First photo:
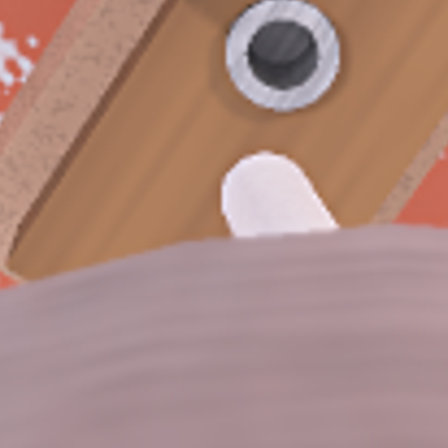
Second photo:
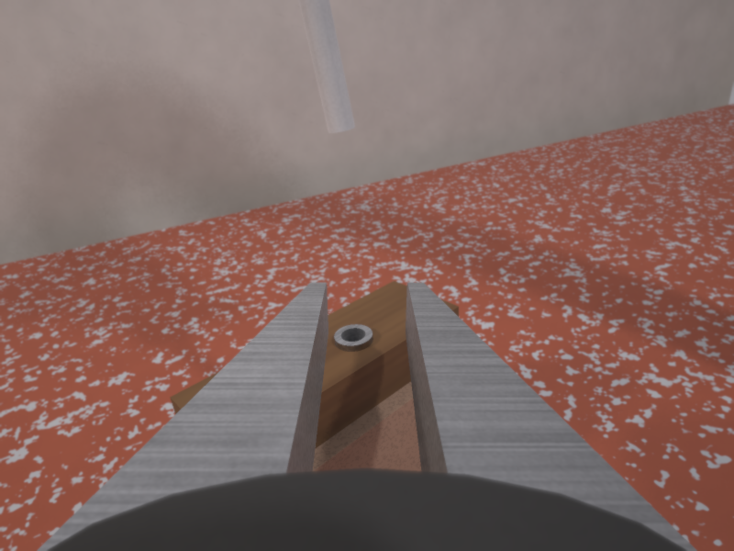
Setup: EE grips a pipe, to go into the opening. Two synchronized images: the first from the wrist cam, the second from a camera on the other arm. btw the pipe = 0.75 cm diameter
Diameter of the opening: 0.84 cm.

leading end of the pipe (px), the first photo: [265, 196]
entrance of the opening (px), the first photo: [282, 54]
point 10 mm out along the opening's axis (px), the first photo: [285, 71]
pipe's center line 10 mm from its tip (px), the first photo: [282, 228]
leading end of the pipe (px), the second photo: [341, 129]
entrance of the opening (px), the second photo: [353, 334]
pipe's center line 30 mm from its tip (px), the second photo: [316, 9]
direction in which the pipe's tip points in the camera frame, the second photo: [0.20, 0.89, 0.41]
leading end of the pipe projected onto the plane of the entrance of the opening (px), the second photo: [363, 337]
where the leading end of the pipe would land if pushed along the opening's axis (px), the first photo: [250, 45]

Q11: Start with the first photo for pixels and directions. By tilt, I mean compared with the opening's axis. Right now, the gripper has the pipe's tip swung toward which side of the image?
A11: Left

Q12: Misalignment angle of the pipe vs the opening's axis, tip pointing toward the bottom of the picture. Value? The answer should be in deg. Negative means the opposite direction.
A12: 0
